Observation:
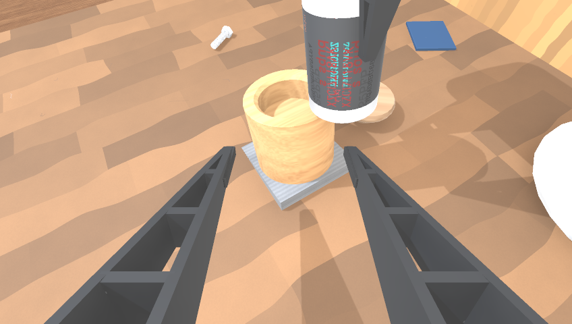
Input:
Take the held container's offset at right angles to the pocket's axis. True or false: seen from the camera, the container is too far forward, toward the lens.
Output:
True

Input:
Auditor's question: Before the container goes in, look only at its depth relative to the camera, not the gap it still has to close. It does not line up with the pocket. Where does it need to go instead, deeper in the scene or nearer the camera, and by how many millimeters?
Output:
Deeper in the scene, 11.5 mm

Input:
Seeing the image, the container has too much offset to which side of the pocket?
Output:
The right

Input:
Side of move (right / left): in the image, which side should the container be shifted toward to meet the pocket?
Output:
Left

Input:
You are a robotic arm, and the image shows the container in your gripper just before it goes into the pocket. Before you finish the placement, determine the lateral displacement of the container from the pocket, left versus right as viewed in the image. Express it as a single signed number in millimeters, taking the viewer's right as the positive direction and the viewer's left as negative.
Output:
+28.4 mm
